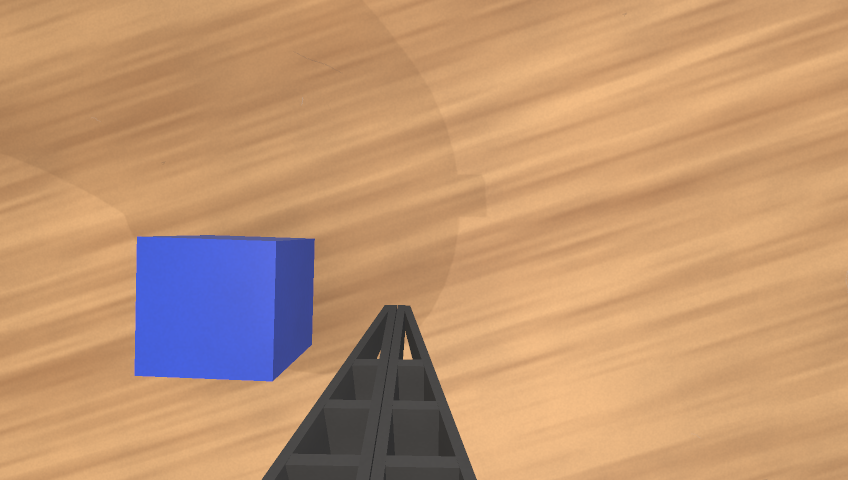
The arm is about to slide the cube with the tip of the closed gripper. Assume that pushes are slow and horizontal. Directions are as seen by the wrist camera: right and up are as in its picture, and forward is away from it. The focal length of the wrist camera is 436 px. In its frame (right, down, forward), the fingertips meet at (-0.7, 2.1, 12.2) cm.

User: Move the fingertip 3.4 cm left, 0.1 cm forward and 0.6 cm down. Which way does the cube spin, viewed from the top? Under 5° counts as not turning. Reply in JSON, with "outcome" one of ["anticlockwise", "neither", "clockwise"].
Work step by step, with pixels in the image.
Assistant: The push goes from (397, 314) to (276, 333).
In the image, it goes mostly left.
The center of mass is at (236, 298).
The push's line passes below the center of mass.
Pushing left, below the center of mass, turns it clockwise.
Answer: {"outcome": "clockwise"}
